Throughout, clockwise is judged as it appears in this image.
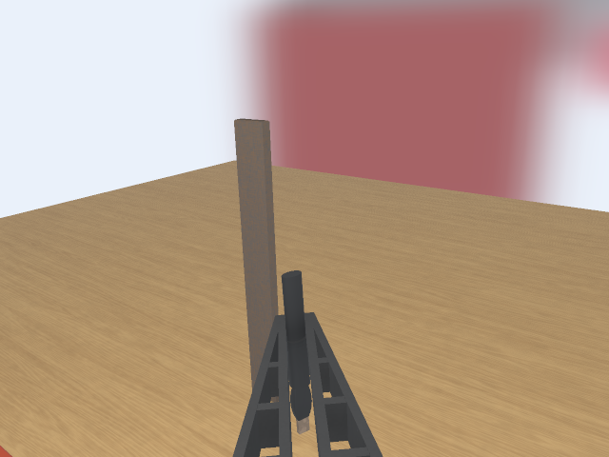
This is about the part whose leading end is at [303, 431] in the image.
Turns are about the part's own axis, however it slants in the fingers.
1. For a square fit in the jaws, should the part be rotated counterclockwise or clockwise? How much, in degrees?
clockwise, 29.3°
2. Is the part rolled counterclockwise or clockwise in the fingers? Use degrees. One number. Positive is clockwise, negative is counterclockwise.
-29.3
